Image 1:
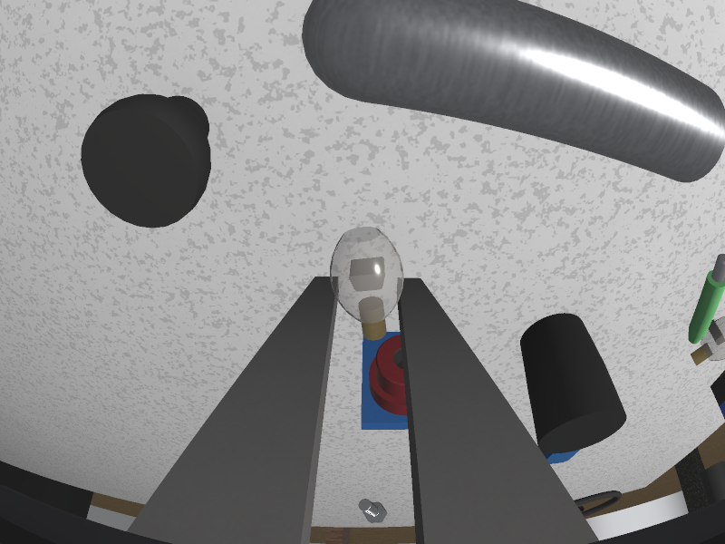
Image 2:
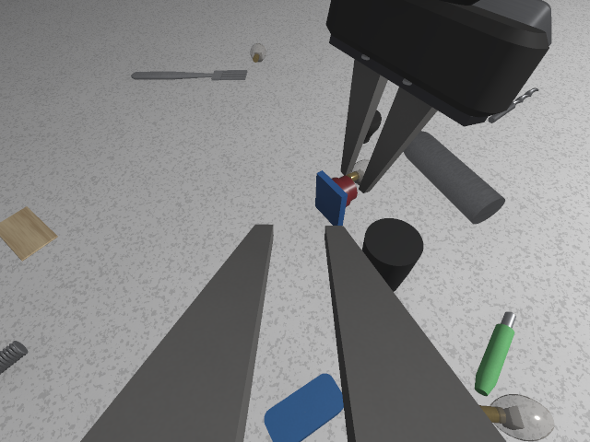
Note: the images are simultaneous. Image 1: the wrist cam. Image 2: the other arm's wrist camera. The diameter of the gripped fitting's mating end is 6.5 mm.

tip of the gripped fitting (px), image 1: (374, 333)
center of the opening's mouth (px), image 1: (407, 358)
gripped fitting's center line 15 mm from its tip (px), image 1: (368, 285)
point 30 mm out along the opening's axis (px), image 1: (414, 280)
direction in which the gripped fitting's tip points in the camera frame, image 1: [0.13, 0.87, 0.47]
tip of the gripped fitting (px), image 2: (348, 178)
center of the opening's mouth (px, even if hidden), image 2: (349, 187)
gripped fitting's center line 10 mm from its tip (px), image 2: (357, 175)
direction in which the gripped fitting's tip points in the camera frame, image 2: [-0.76, 0.36, -0.55]
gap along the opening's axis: 7.1 mm
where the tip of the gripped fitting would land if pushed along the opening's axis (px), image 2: (340, 182)
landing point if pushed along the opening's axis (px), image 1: (374, 348)
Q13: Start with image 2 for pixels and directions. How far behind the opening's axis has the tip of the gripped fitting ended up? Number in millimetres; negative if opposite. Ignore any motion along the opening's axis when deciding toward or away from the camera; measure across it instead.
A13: 8.0
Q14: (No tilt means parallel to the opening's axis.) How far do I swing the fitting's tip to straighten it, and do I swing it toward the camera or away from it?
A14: 15°, away from the camera
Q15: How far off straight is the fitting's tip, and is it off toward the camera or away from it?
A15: 15°, toward the camera
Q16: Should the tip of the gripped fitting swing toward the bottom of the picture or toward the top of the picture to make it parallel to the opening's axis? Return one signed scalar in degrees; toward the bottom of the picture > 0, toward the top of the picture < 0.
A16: 3
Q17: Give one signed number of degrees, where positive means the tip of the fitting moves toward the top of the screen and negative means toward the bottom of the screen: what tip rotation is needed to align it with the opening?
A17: -3
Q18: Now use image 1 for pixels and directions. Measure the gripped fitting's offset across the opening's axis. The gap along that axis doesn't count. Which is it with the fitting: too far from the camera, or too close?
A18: Too far from the camera, 2.8 mm.
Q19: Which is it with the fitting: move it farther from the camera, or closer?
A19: Move it closer to the camera, 2.8 mm.
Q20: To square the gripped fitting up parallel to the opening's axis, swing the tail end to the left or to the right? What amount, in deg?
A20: 7° right
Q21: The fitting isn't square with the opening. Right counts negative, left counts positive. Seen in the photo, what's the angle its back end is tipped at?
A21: 7°
